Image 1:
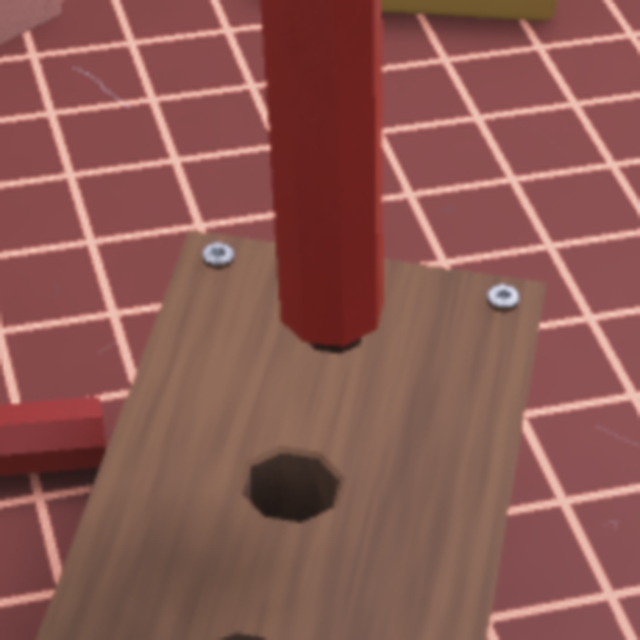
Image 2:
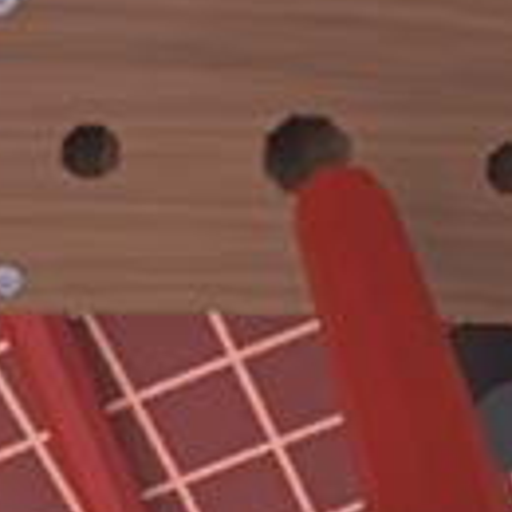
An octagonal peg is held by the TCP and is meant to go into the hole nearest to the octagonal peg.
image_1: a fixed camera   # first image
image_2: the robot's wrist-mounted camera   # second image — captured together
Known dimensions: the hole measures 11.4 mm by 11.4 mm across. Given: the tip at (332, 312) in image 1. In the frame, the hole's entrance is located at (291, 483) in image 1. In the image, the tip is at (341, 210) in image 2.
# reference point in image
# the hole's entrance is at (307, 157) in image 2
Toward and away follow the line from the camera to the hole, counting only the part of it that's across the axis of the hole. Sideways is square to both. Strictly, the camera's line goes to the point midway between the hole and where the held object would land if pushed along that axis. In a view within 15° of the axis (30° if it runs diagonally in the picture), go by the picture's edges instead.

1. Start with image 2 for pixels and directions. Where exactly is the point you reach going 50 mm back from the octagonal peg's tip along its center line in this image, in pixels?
(424, 469)

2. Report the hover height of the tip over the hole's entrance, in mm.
28.6 mm

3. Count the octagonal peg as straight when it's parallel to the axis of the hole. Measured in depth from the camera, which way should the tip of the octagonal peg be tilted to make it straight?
Away from the camera

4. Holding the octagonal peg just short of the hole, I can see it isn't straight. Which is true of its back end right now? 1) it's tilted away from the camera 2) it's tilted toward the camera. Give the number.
1

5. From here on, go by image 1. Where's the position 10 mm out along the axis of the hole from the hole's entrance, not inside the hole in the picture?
(294, 426)

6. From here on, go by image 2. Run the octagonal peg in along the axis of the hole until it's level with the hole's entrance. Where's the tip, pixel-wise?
(308, 131)

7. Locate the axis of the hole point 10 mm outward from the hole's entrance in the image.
(317, 183)

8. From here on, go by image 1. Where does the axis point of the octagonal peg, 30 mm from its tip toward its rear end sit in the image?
(324, 79)

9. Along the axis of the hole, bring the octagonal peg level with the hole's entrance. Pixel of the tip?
(320, 488)

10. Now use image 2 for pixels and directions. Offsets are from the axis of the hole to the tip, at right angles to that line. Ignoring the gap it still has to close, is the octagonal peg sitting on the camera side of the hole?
Yes

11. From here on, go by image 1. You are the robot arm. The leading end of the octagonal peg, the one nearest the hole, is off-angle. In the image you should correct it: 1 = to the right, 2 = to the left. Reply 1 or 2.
2

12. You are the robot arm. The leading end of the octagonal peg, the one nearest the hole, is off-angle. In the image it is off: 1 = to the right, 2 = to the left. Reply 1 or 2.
1
